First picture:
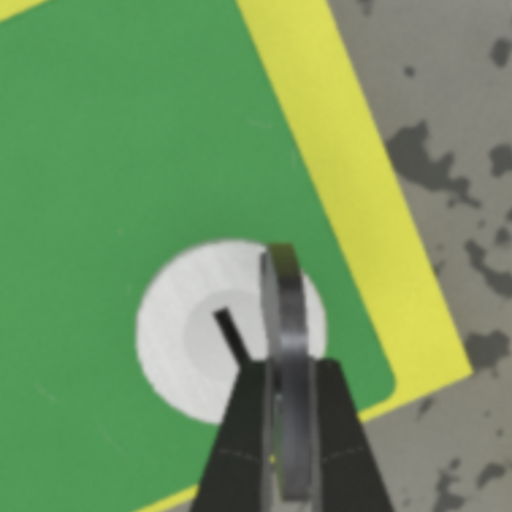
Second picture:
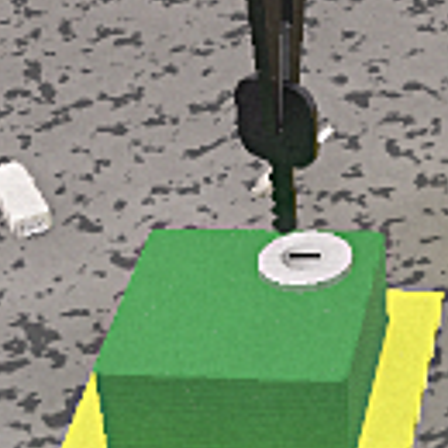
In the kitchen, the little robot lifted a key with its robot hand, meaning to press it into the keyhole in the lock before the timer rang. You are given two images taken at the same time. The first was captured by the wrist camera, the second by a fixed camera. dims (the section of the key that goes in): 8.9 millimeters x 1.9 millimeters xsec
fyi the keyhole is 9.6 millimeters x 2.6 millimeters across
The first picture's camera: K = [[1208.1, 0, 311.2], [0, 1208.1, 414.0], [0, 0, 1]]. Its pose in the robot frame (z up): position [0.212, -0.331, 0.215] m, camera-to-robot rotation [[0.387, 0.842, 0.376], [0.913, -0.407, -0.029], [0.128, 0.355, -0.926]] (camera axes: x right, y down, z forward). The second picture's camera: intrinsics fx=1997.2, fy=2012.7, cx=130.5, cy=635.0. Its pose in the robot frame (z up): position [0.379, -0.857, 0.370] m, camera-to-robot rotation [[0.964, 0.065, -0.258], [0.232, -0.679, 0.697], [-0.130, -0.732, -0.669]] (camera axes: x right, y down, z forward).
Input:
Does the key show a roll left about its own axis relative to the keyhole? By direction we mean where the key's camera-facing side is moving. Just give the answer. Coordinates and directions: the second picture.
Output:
yes

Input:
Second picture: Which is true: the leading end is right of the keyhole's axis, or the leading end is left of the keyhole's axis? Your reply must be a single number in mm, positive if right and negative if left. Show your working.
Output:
Leading end at (284,232), keyhole at (304,256)
Gap along the axis ≈ 2.9 mm
Pushed straight in, it lands at (285,241)
Its miss has a component of 18.2 px left
Scale that way ≈ 3.28 px/mm
Offset = 18.2 / 3.28 = 5.5 mm
Answer: -5.5

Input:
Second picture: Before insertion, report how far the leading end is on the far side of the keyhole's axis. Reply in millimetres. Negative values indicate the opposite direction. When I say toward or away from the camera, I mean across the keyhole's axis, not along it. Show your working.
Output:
The second picture: leading end at (284,232), keyhole at (304,256)
The first picture: leading end at (265,273), keyhole at (232,336)
Let g be the gap along the axis, d the offset away from the second picture's camera, and s the offset to the right in the second picture
s ≈ -5.5 mm
In the second picture it looks 7.8 mm out along the axis: 0.85 g + 0.53 d = 7.8
In the first picture it looks 6.7 mm across the axis (right is positive): 0.91 d + 0.42 s = 6.7
Solving: g = 3.0 mm, d = 9.9 mm
Answer: 9.9

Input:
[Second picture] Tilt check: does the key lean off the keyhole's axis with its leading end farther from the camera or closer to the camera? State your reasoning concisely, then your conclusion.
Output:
If it were straight, the key would be seen about 59° from end-on
It's seen about 56° from end-on
Its rear end leans 59 - 56 = 3° closer to the camera, so its leading end points farther from the camera
Answer: farther

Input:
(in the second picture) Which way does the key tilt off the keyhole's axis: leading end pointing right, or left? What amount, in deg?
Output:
left, 1°

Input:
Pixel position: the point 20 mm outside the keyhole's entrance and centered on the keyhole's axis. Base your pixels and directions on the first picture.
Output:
(242,380)

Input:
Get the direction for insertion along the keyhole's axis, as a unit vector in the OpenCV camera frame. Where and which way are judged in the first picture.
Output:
[-0.13, -0.35, 0.93]

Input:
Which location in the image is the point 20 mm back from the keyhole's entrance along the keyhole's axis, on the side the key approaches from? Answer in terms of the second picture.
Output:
(300,198)

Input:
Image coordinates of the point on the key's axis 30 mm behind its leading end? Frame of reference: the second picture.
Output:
(278,147)

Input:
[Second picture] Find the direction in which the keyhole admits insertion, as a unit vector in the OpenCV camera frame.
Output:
[0.13, 0.73, 0.67]

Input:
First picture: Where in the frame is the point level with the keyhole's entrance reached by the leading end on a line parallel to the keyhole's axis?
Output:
(263,269)
